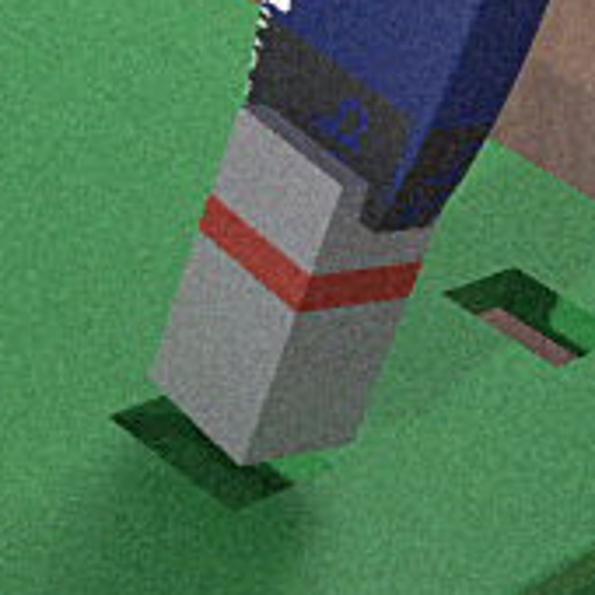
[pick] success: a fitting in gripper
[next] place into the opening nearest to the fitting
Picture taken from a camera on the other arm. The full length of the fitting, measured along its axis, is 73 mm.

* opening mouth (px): (222,441)
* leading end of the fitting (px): (249,413)
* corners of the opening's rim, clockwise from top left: (107,416), (212,377), (335,466), (233,512)
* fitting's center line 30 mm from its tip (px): (379,52)
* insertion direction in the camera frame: [-0.27, 0.88, 0.39]
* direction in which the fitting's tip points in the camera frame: [-0.27, 0.88, 0.39]
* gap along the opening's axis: 3.8 mm
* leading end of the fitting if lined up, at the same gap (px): (237,399)

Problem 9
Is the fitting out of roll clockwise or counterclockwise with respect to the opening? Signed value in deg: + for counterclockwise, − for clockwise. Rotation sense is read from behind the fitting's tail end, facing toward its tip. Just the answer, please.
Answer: -10.8

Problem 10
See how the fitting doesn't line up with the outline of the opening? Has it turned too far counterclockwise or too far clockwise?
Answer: clockwise

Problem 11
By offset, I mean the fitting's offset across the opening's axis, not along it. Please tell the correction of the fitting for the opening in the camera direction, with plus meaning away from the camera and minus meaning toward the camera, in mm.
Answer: +1.3 mm

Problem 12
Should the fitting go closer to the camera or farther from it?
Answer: Farther

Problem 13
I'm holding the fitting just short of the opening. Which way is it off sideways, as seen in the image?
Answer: Right.

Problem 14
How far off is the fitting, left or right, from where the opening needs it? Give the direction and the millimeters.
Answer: 1.1 mm right
